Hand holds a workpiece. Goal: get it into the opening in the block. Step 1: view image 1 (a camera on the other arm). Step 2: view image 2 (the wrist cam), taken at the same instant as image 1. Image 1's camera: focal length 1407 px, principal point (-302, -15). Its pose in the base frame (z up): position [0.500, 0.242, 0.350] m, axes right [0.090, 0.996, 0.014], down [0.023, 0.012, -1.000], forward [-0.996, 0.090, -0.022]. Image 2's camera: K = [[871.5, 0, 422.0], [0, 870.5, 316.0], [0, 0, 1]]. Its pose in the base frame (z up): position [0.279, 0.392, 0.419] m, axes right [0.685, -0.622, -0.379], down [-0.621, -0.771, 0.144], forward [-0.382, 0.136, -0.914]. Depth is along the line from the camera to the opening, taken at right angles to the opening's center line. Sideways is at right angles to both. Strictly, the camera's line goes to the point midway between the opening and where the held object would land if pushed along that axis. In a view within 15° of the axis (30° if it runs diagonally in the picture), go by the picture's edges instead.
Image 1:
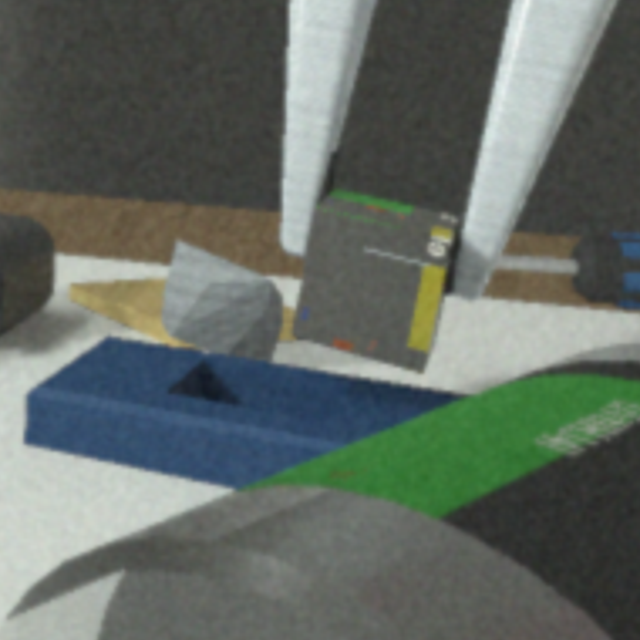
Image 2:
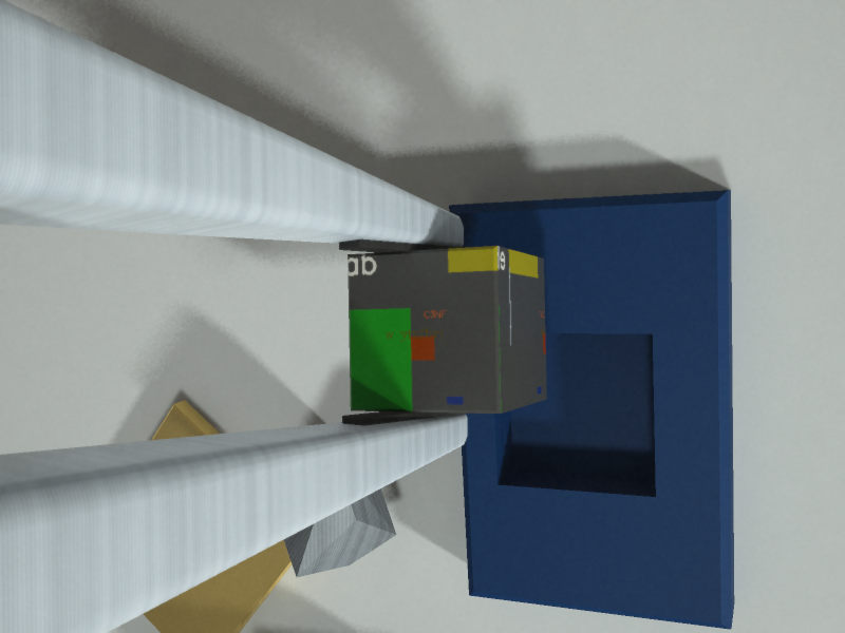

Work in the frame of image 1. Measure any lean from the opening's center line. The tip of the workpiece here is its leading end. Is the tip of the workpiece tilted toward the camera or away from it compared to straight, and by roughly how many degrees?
Away from the camera, 2°
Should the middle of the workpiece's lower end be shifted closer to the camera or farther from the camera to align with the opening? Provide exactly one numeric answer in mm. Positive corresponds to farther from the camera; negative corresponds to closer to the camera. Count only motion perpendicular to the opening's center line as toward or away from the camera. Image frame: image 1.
-11
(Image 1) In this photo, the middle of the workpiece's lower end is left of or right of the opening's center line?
right
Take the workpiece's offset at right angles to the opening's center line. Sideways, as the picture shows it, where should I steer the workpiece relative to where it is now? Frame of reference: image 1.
Further left
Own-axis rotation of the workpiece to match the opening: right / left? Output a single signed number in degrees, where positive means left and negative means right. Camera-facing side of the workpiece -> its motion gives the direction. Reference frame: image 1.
1
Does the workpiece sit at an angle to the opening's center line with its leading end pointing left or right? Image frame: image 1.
left
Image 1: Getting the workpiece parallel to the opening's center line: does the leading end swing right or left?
right
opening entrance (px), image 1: (260, 387)
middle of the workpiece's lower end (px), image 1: (363, 341)
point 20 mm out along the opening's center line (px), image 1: (262, 290)
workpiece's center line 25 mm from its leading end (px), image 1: (387, 224)
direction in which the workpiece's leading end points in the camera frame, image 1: [-0.14, 0.98, 0.11]
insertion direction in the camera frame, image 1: [-0.01, 1.00, 0.02]
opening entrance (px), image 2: (571, 413)
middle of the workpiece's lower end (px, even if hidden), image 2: (479, 330)
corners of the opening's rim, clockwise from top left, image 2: (490, 332), (652, 334), (655, 497), (497, 484)
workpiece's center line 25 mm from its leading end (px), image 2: (427, 331)
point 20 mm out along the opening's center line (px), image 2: (544, 442)
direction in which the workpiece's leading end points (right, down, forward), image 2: [0.38, 0.01, 0.92]
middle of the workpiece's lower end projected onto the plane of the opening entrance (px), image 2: (495, 322)
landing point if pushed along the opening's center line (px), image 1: (362, 386)
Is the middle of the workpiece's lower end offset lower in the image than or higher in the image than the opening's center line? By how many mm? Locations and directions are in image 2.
higher, 16 mm
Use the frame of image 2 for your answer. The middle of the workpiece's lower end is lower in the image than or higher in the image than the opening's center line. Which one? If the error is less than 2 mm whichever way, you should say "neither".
higher
